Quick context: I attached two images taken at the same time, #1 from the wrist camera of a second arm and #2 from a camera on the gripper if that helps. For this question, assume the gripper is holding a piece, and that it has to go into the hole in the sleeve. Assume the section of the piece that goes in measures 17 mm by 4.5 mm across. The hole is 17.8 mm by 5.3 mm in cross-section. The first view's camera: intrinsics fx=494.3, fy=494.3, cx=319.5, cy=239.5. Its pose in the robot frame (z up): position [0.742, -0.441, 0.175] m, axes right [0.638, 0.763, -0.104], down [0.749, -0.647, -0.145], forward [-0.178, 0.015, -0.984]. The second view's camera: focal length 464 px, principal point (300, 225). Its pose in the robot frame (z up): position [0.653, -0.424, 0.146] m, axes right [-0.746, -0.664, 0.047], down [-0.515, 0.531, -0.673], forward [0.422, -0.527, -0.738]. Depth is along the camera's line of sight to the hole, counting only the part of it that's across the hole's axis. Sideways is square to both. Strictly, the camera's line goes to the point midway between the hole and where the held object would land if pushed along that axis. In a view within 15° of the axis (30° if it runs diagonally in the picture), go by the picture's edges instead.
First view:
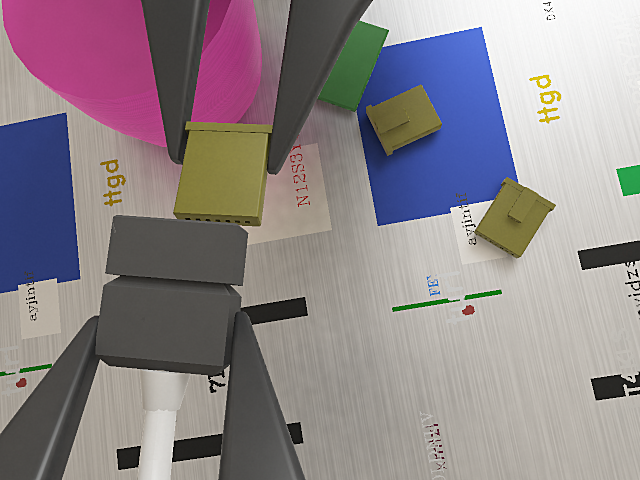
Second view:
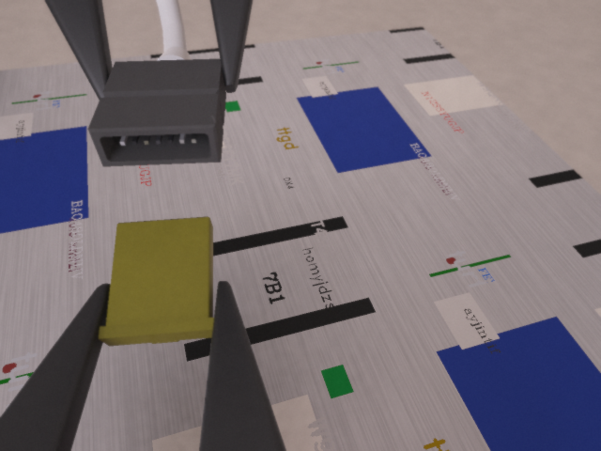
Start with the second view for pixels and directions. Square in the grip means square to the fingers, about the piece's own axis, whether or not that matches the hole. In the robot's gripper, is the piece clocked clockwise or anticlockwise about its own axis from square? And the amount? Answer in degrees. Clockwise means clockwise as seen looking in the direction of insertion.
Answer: clockwise, 1 degree
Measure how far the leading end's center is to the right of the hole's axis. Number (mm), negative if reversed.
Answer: 4.1
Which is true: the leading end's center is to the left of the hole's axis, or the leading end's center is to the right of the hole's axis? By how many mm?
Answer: right, 4.1 mm
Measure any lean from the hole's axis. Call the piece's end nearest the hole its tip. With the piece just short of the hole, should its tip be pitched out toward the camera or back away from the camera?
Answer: Back away from the camera
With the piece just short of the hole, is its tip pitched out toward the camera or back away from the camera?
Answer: Out toward the camera
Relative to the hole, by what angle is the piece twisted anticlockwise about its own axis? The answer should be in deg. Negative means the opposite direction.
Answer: 1
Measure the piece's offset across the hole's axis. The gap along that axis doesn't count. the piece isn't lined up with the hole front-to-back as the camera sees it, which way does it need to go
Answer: forward, toward the camera
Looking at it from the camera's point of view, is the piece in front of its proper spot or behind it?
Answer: behind
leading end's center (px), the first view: (217, 220)
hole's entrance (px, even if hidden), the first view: (183, 222)
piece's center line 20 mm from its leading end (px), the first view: (231, 136)
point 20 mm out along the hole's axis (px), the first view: (197, 109)
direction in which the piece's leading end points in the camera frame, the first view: [-0.07, 0.92, -0.38]
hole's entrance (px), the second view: (157, 147)
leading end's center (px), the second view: (166, 224)
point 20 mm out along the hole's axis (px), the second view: (136, 237)
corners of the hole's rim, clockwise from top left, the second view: (98, 136), (207, 133), (212, 158), (108, 162)
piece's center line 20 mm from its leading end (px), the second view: (160, 329)
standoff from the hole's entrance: 3.3 mm
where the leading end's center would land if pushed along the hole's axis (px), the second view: (168, 212)
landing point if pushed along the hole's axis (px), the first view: (215, 236)
